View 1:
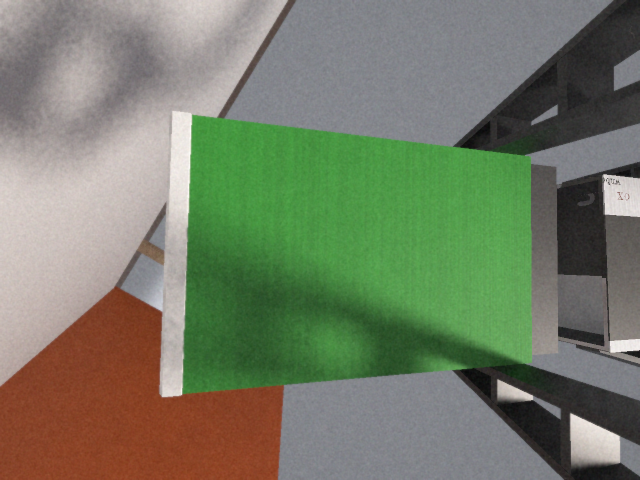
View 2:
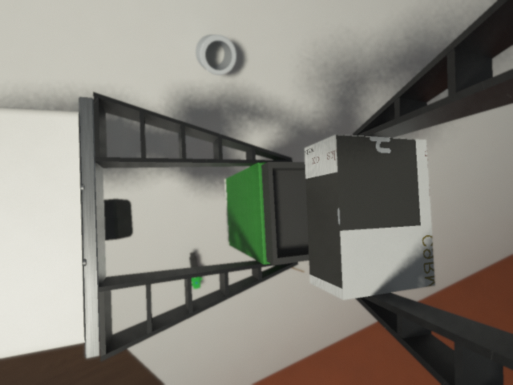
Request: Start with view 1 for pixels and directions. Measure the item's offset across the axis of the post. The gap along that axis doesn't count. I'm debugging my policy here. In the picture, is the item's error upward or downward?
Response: Downward

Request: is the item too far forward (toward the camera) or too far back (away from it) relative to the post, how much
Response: too far back, 8.4 mm

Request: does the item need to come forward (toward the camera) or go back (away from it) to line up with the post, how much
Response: forward, 8.4 mm
